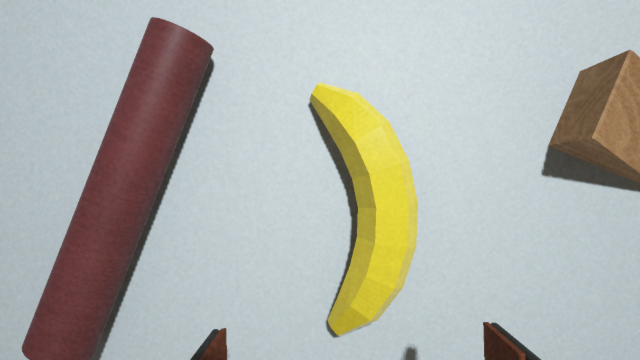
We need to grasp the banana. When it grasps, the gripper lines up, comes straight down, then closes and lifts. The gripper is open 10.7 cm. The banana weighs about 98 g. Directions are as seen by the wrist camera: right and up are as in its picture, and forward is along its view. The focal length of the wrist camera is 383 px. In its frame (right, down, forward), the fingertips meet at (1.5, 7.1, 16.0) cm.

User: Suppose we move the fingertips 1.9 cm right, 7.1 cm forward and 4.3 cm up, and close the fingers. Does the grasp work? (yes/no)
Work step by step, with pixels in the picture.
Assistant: Open fingertips: (286, 229) and (464, 224)
Their height above the table: 1.2 cm
Way in: clear.
The fingers overlap it by 1.9 cm from their tips.
Width at the pads: 3.7 cm
Once gripped, the pads press on it about 5° from head-on.
Weight: about 98 g
Center of mass: (372, 206), 1.8 cm horizontally from the middle of where it's gripped
The pads can hold that.
Answer: yes
